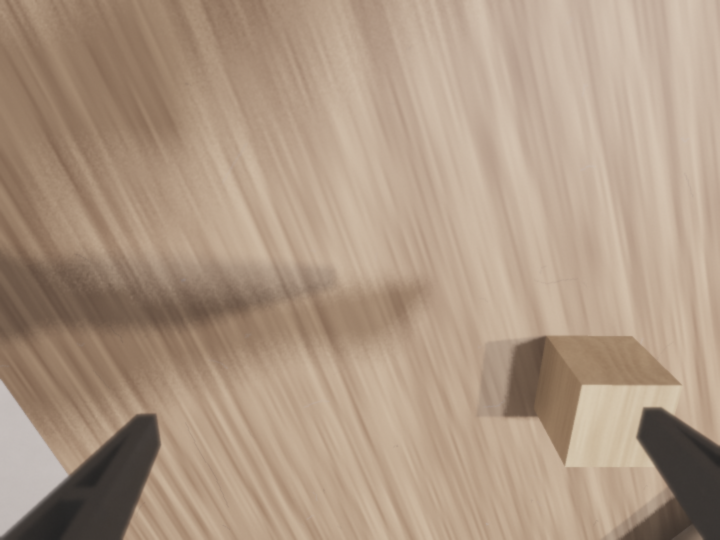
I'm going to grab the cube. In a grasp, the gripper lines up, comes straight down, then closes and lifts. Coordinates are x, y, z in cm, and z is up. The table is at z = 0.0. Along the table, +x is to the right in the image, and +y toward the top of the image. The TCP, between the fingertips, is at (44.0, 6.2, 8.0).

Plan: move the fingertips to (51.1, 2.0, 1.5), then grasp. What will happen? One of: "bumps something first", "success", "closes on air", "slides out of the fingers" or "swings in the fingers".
success

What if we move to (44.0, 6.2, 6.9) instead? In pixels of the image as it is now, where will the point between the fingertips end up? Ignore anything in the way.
(396, 391)

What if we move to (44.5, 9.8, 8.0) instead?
(438, 236)

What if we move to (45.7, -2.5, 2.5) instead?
(428, 536)

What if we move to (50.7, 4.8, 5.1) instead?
(665, 392)
